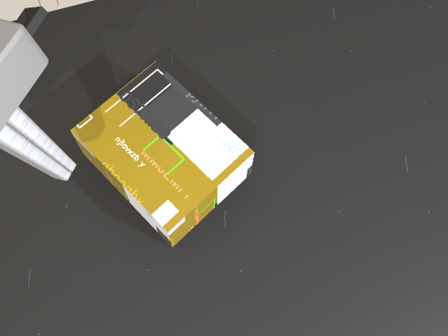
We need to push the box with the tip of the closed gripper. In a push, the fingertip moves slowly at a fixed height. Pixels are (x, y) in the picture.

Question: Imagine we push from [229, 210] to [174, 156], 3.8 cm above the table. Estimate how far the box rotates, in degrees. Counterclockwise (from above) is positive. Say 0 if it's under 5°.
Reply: 0
